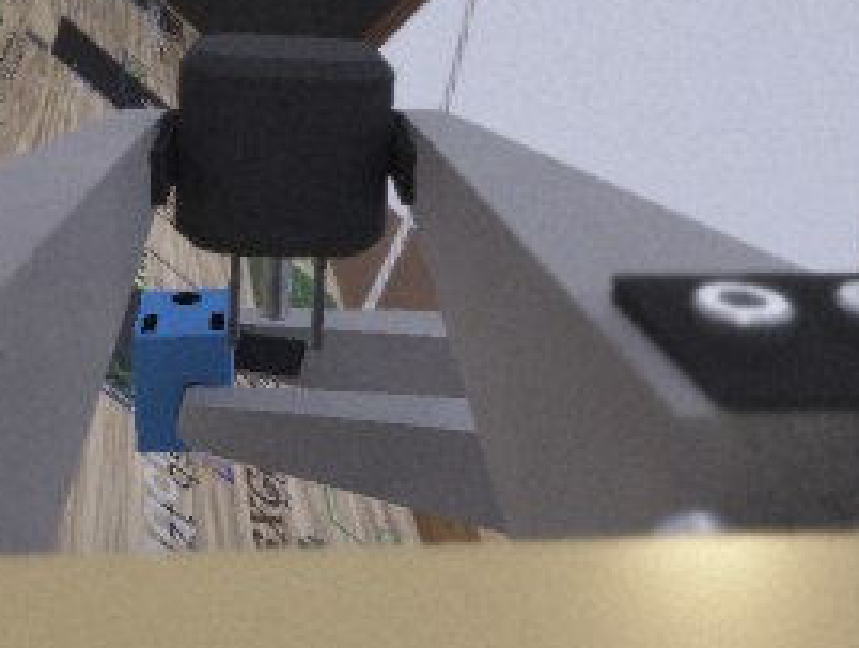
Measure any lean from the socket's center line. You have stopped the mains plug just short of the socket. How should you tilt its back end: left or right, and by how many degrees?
Left, 3°
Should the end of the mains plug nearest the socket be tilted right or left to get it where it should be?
right
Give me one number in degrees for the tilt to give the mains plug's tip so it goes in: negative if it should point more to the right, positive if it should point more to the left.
-3°
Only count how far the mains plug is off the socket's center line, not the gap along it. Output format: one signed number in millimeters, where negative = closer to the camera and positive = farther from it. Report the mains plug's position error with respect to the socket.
-37.4
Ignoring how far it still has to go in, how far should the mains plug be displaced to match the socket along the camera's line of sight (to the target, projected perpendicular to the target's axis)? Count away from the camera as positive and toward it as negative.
+37.4 mm
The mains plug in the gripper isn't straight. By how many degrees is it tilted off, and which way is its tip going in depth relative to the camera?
4°, tip toward the camera
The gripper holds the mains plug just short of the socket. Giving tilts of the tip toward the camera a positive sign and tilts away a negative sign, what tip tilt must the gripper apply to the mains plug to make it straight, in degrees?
-4°
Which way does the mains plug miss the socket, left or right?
right
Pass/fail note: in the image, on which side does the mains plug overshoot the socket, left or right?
Right
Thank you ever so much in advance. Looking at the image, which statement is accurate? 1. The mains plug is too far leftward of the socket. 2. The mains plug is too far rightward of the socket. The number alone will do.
2
